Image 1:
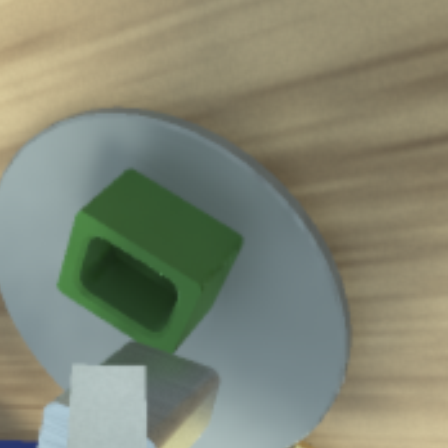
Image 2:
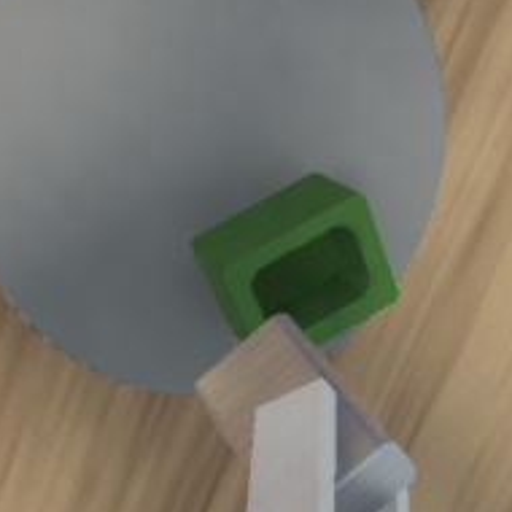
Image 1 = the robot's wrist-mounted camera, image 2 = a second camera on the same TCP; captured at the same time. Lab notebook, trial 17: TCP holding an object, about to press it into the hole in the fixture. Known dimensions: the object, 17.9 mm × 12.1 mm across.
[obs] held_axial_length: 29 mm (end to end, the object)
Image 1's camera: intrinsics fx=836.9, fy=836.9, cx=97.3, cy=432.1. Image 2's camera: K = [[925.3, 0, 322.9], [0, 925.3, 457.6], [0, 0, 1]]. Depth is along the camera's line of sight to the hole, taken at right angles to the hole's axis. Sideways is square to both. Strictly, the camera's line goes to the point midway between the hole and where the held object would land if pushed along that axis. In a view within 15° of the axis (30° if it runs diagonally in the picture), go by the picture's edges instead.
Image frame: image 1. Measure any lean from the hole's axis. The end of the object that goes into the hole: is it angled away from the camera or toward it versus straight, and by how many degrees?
Away from the camera, 19°
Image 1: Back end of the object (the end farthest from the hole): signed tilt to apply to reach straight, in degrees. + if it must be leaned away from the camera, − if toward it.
19°
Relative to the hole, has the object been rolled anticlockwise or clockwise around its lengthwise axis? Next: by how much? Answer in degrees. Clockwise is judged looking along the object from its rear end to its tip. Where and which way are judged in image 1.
15 deg anticlockwise
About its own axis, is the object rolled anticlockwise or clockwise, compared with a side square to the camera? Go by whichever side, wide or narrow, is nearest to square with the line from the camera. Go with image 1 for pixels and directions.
anticlockwise
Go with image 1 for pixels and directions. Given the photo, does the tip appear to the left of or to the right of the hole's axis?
right
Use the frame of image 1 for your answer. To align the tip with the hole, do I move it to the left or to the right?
left
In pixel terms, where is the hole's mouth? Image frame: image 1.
(124,288)
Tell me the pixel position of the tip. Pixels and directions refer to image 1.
(166,384)
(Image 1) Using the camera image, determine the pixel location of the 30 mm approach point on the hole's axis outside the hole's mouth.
(30,385)
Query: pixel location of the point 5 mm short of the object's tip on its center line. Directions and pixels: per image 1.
(156,395)
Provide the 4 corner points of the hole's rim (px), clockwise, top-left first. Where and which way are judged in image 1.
(89,233), (180,290), (158,340), (74,286)
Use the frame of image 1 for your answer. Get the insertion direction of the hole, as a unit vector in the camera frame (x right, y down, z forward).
[0.53, -0.62, 0.58]
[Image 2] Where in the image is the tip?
(252,365)
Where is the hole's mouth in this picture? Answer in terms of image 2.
(315,284)
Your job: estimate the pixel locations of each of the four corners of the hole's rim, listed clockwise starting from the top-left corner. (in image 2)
(248,278), (351,220), (377,291), (279,347)
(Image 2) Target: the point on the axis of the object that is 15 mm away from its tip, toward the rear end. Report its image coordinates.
(302,431)
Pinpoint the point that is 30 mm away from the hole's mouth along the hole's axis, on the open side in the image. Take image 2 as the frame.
(402,350)
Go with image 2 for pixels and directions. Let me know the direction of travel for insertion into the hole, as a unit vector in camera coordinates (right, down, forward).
[-0.41, -0.45, 0.80]
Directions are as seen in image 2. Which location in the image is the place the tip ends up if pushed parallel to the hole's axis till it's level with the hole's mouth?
(223,334)
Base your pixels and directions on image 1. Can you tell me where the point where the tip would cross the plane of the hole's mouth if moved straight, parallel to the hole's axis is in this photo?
(203,340)
